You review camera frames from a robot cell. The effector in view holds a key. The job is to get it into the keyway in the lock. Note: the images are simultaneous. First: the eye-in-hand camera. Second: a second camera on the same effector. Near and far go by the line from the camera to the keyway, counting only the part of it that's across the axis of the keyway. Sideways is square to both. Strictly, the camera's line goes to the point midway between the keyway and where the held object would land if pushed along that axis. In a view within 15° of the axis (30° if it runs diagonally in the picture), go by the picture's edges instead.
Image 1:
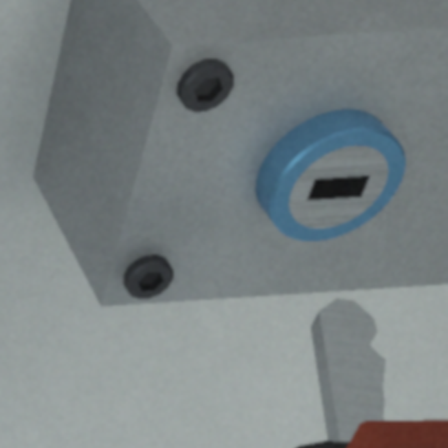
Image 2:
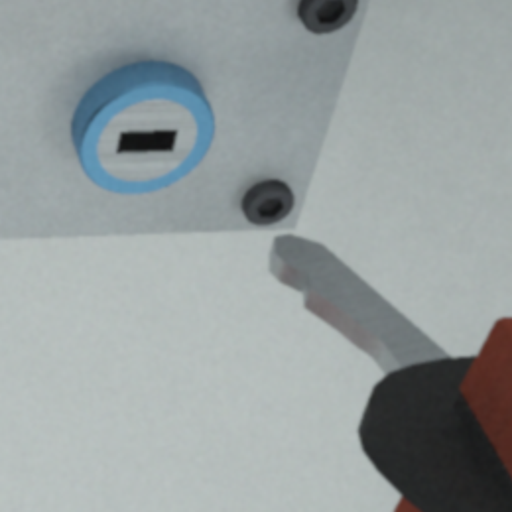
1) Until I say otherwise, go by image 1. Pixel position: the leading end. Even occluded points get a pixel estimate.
(341, 307)

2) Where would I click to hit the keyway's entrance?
(338, 187)

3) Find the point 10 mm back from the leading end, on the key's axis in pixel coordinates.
(350, 360)

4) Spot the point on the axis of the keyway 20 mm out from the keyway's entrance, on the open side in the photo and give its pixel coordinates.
(405, 270)

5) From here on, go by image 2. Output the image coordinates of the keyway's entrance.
(146, 141)

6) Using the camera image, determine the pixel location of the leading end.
(279, 244)

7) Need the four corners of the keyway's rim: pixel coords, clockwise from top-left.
(120, 131), (178, 129), (173, 150), (115, 153)

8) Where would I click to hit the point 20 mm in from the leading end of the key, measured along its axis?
(384, 339)

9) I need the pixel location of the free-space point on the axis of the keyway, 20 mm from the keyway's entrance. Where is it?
(183, 232)

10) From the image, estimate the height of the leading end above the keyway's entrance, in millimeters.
24.9

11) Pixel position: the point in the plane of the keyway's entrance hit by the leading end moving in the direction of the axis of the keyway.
(224, 128)

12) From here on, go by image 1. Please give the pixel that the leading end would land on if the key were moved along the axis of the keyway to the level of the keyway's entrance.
(263, 202)

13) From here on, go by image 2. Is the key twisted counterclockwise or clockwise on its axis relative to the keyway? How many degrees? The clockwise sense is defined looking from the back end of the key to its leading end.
3° clockwise

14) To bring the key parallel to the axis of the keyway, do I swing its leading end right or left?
right

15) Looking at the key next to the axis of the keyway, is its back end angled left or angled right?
right

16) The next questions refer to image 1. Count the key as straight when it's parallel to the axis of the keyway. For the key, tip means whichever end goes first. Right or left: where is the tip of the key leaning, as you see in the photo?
right

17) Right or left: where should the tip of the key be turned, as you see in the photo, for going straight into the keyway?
left
